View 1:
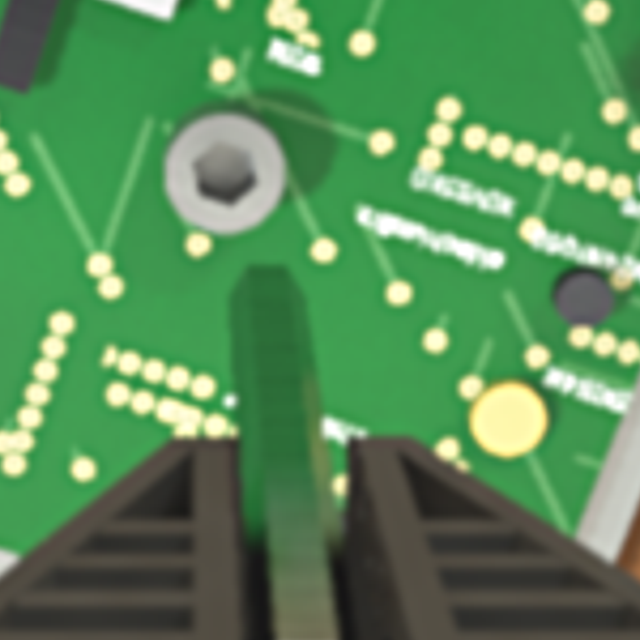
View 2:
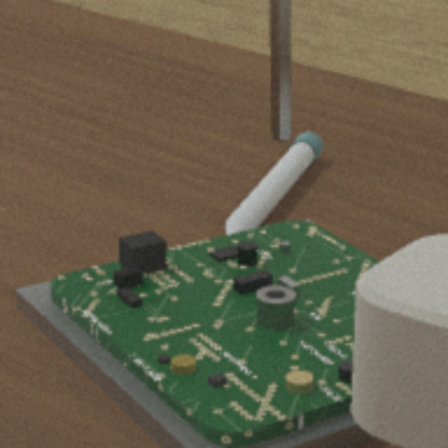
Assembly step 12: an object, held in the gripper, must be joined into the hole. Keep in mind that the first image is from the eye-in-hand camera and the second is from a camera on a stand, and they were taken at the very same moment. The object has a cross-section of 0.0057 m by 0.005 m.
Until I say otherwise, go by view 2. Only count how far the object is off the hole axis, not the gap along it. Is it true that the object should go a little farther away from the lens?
Yes
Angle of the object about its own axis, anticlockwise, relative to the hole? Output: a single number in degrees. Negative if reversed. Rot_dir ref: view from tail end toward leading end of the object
19
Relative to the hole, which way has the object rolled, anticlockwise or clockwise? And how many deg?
Anticlockwise, 19°
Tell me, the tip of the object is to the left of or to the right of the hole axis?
Right
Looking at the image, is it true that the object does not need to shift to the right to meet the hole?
Yes
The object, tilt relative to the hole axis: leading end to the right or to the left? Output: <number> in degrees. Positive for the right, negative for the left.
1
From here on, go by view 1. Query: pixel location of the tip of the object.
[266, 296]
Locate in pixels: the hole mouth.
[225, 174]
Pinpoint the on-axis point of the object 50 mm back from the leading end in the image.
[288, 511]
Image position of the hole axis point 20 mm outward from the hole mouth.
[233, 221]
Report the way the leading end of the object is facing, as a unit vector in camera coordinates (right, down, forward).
[0.00, -0.29, 0.96]
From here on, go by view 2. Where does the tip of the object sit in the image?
[282, 138]
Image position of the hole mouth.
[276, 294]
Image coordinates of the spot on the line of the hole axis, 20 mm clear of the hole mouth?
[276, 224]
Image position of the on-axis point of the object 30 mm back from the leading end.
[280, 20]
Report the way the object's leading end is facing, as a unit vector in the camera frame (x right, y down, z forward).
[0.00, 0.92, 0.39]
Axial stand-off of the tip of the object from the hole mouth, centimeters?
4.4 cm
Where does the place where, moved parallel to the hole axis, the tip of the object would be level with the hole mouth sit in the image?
[279, 296]
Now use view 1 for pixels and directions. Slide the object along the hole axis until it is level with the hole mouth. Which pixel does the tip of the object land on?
[243, 178]
